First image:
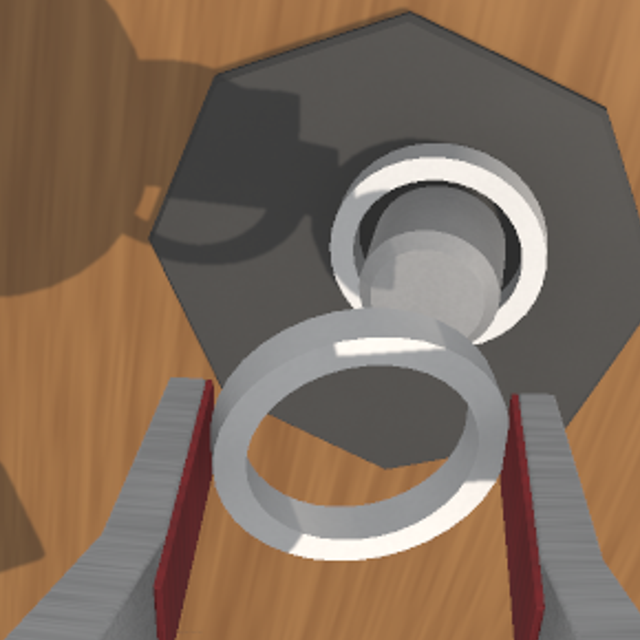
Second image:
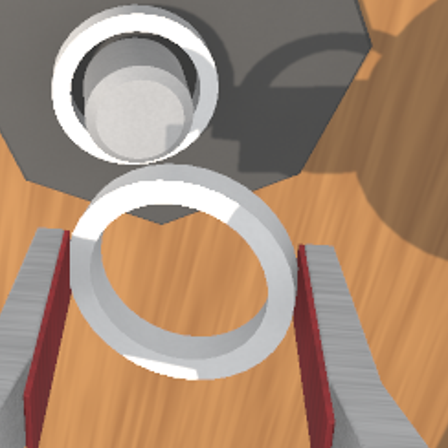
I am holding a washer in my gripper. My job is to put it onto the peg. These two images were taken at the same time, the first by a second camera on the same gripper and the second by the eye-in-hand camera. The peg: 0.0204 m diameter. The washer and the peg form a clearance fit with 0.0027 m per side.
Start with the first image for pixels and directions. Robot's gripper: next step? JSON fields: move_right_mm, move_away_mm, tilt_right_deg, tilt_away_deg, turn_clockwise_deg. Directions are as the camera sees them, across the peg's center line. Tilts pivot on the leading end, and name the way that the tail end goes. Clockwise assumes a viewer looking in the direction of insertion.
{"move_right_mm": 4.6, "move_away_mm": 4.7, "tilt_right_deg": -19, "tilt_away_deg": 0, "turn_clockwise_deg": 0}
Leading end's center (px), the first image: (356, 425)
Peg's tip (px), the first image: (427, 300)
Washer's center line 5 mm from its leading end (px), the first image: (362, 454)
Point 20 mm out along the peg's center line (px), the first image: (407, 381)
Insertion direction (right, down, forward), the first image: [0.27, -0.43, 0.86]
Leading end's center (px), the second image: (184, 263)
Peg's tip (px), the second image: (140, 120)
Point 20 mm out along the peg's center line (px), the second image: (149, 174)
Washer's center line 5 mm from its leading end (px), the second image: (177, 281)
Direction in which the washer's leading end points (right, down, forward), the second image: [0.32, -0.35, 0.88]
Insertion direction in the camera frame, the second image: [-0.01, -0.40, 0.92]
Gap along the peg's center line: 37 mm
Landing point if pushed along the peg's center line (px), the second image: (159, 145)
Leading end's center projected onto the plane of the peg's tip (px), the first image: (402, 264)
